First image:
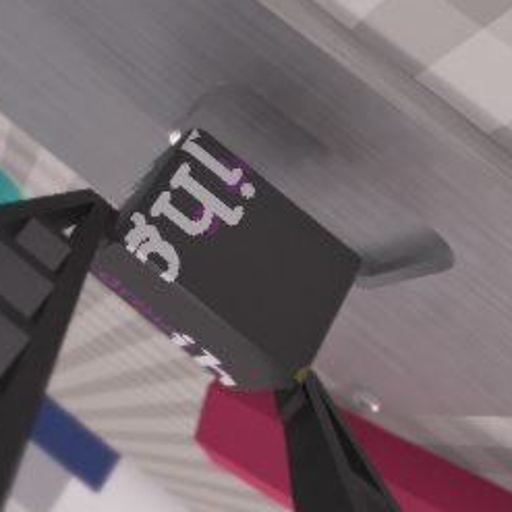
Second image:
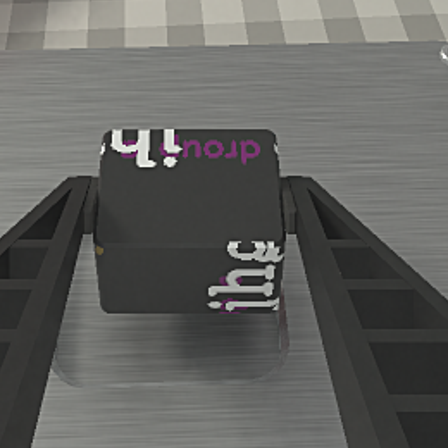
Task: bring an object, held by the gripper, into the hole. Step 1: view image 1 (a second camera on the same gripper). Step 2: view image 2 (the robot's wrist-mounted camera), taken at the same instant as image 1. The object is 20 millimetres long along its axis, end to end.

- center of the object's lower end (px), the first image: [250, 208]
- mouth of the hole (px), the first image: [297, 193]
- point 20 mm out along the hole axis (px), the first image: [229, 304]
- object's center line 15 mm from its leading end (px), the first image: [199, 290]
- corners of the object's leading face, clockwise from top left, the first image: [152, 165], [198, 125], [365, 259], [294, 280]
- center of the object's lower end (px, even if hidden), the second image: [189, 252]
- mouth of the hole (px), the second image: [168, 288]
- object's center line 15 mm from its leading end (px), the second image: [189, 201]
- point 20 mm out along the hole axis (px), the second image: [166, 220]
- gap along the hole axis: 5.1 mm
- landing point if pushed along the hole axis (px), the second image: [190, 269]
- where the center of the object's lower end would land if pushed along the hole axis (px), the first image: [266, 182]
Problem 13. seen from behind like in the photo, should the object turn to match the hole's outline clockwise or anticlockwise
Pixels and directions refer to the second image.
anticlockwise
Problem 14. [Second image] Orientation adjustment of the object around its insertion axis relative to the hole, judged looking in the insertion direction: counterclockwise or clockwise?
counterclockwise
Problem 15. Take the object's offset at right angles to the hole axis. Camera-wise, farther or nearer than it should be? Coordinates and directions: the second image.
Farther
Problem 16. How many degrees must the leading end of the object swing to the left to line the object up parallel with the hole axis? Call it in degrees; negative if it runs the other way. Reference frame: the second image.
0
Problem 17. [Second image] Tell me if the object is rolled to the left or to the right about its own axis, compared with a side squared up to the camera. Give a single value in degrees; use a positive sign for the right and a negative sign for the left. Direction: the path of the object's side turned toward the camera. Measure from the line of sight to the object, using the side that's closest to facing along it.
0
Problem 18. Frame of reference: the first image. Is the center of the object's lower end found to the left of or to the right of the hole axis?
left
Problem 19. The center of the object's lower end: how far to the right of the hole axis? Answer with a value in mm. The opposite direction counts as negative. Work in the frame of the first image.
-4.7
